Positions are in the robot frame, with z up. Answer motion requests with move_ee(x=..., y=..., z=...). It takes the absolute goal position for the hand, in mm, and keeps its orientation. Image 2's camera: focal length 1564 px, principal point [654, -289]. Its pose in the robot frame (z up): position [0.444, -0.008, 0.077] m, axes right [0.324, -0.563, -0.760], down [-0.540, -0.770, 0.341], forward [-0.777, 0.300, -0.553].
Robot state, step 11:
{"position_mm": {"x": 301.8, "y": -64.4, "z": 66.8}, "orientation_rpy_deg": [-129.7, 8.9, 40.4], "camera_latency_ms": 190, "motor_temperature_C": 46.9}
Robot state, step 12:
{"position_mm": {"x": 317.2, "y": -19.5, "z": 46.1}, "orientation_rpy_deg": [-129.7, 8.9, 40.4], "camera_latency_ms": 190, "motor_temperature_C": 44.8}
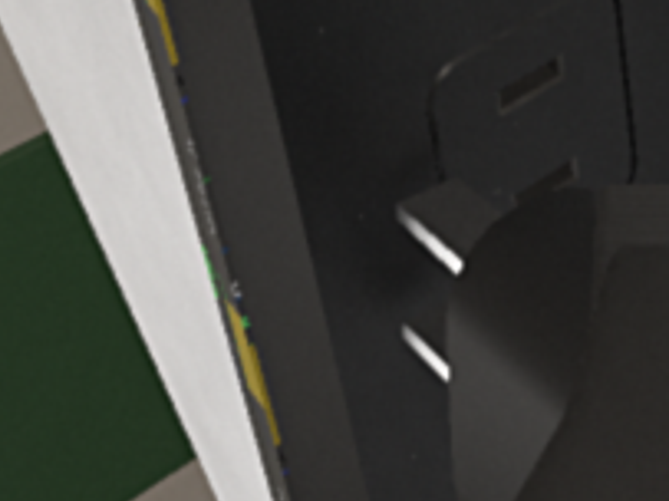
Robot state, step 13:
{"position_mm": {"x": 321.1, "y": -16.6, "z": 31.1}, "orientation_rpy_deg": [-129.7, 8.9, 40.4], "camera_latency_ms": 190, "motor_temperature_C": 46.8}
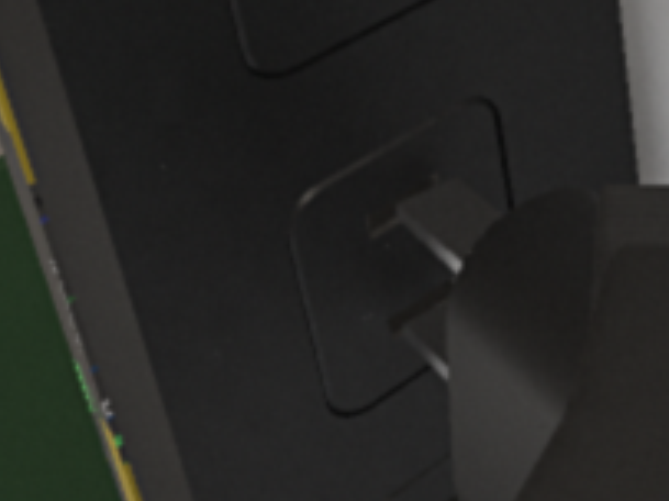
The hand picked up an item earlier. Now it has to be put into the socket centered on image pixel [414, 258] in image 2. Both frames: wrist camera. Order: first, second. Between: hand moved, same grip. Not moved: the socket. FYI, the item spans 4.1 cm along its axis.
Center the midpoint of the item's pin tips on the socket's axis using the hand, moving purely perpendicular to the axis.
move_ee(x=320.3, y=-17.2, z=31.8)

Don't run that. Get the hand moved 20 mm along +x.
move_ee(x=341.1, y=-16.6, z=31.1)

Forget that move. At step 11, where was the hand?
{"x": 301.8, "y": -64.4, "z": 66.8}

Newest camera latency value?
190 ms
